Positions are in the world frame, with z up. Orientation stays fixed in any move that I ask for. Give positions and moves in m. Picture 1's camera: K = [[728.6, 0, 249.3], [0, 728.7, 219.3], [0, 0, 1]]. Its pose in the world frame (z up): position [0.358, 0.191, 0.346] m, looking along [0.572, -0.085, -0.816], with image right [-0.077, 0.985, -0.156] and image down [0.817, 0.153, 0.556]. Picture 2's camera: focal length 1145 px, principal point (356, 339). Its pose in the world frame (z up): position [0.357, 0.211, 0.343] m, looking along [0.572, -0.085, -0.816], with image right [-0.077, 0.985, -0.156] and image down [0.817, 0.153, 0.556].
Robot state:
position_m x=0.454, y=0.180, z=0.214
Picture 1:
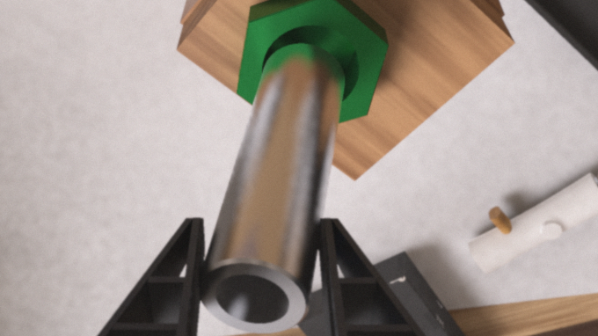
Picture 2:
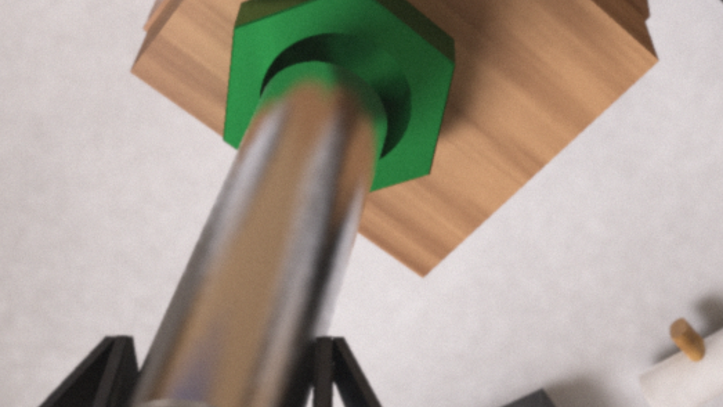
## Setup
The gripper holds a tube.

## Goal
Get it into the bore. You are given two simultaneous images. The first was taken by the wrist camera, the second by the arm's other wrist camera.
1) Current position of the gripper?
x=0.454, y=0.180, z=0.214
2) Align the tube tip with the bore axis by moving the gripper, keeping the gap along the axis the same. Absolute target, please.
x=0.453, y=0.182, z=0.214
